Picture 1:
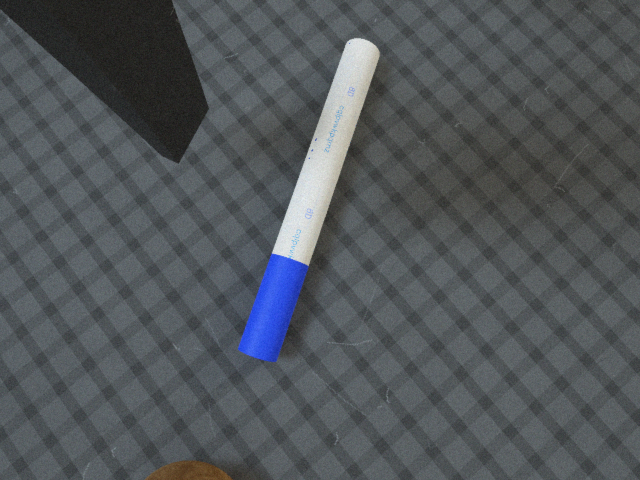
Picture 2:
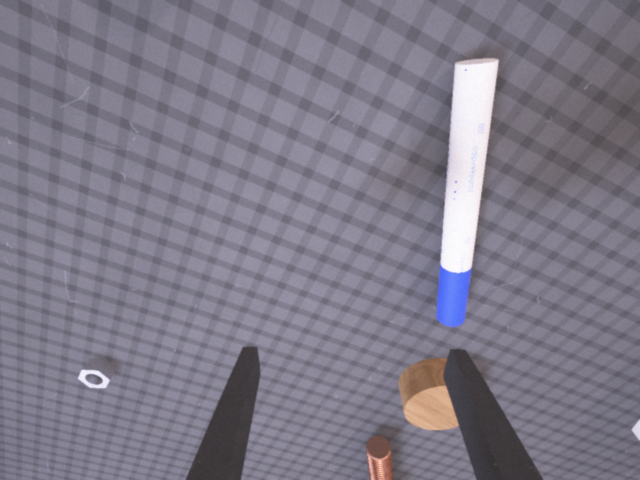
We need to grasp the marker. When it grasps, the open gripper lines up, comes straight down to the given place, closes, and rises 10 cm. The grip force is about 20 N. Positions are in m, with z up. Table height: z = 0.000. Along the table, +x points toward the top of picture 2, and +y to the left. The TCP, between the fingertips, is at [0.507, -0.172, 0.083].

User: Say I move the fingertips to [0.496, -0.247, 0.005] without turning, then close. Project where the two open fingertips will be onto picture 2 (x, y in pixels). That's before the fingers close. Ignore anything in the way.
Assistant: [419, 259] and [538, 260]

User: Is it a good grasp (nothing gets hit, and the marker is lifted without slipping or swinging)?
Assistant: Yes.

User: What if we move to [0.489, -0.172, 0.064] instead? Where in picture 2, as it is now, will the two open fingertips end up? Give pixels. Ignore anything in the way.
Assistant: [270, 348] and [425, 350]
